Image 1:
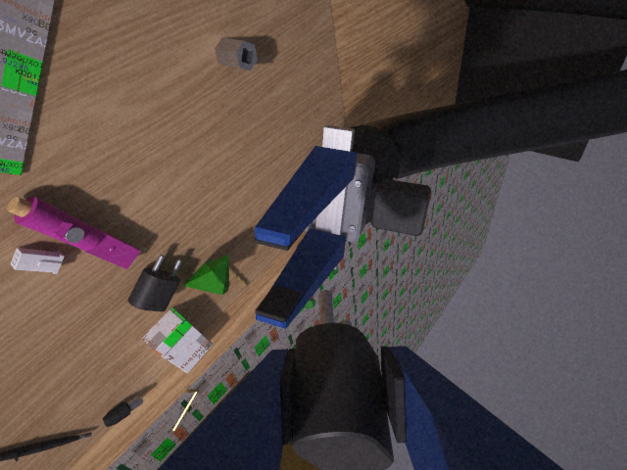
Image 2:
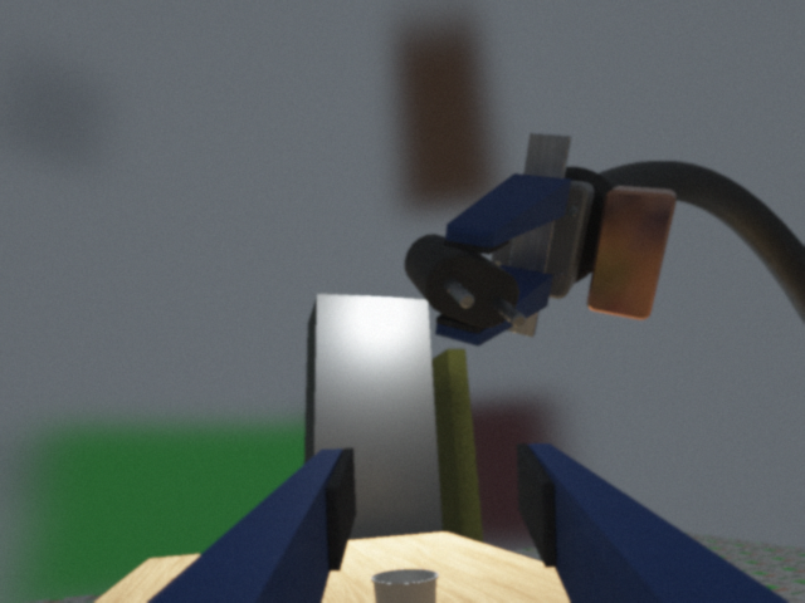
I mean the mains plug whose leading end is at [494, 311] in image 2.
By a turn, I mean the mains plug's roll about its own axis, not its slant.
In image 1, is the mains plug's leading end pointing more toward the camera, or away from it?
Away
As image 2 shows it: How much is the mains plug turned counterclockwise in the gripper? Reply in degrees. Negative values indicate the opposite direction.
-21
